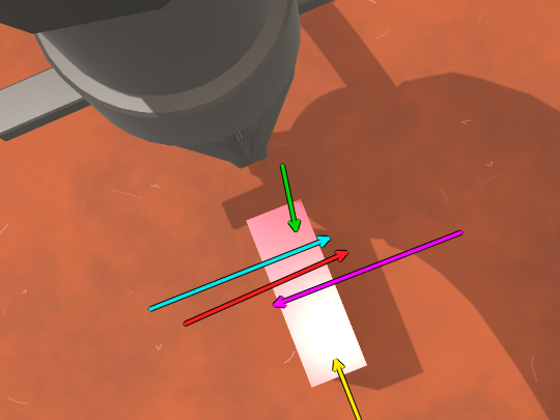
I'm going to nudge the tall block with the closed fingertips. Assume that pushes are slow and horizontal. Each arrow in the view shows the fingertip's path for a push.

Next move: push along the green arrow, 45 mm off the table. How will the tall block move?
It slides along with almost no turn.
